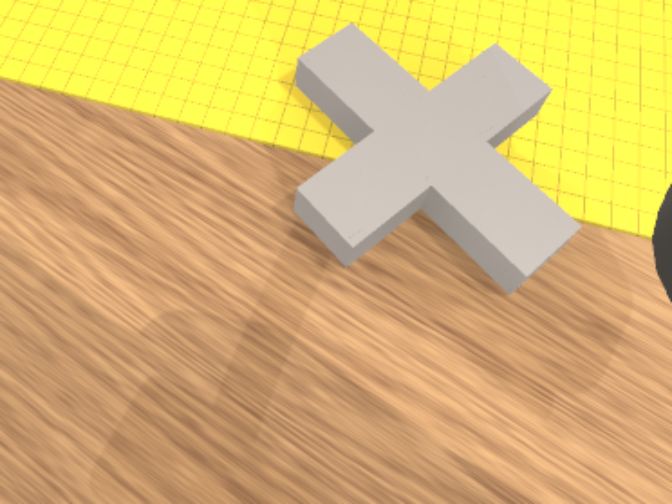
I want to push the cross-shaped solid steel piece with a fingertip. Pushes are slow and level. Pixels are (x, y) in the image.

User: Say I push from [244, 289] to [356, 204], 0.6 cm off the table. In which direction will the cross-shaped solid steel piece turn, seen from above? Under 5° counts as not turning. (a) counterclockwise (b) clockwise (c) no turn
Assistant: c
